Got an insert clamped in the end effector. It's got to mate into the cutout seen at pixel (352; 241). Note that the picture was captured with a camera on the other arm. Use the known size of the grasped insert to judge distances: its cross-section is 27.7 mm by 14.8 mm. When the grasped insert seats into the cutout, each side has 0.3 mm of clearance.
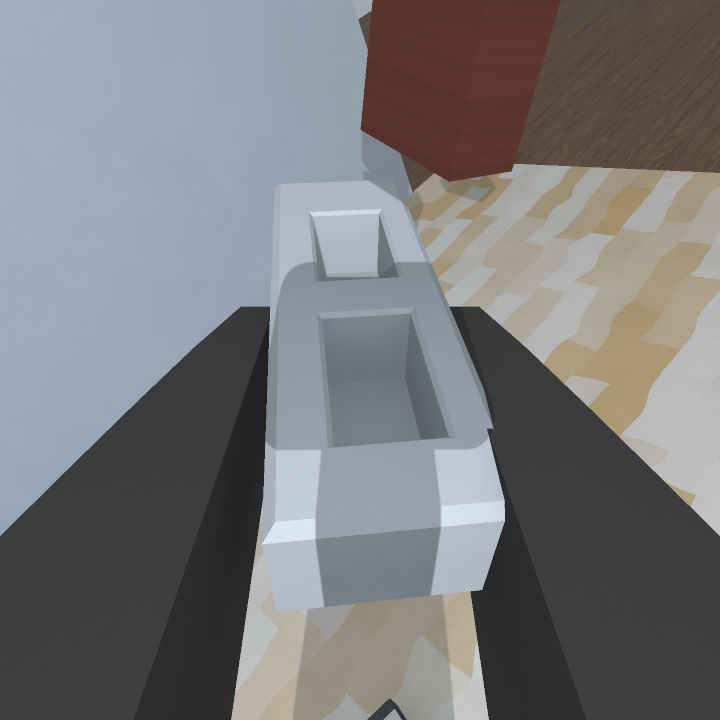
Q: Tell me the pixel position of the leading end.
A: (432, 149)
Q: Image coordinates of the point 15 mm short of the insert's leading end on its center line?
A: (448, 60)
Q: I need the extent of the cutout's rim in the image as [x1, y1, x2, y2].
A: [312, 210, 399, 279]
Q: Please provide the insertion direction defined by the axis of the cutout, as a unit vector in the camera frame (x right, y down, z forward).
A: [-0.01, 0.76, 0.65]
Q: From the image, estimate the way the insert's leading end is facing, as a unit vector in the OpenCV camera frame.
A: [-0.10, 0.76, 0.64]
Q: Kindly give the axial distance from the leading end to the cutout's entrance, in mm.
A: 18
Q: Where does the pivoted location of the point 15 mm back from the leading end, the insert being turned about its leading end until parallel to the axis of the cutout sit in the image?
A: (440, 60)
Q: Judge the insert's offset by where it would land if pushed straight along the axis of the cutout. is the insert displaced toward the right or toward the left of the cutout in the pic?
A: toward the right
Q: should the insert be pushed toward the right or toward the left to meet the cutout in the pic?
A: toward the left
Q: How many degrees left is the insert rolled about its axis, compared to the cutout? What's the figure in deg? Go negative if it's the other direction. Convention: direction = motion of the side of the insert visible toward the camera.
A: -26
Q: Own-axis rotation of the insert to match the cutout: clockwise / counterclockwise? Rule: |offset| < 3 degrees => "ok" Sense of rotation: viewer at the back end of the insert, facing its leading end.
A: Clockwise
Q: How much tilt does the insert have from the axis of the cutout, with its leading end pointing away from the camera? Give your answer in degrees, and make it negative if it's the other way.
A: -1
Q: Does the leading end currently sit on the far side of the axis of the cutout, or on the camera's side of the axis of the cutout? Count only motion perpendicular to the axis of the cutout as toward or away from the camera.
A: Far side
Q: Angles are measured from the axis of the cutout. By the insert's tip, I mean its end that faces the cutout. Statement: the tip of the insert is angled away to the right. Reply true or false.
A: false
